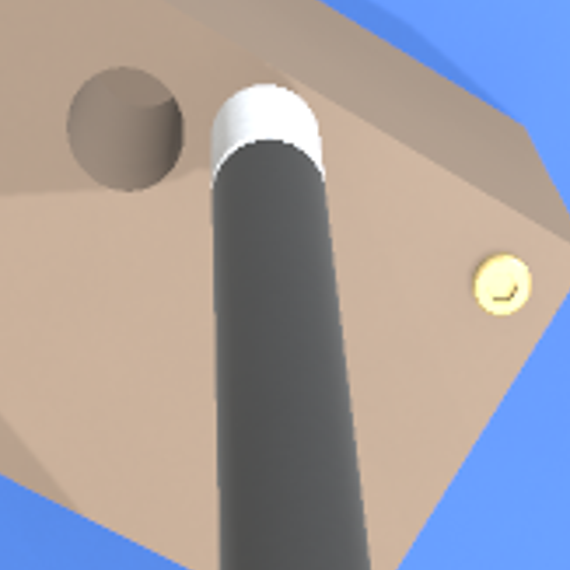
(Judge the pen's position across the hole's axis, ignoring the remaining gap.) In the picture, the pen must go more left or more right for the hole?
More left
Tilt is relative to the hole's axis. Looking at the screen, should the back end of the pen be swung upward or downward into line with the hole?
upward
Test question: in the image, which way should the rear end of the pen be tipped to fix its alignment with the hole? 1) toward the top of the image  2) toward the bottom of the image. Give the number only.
1
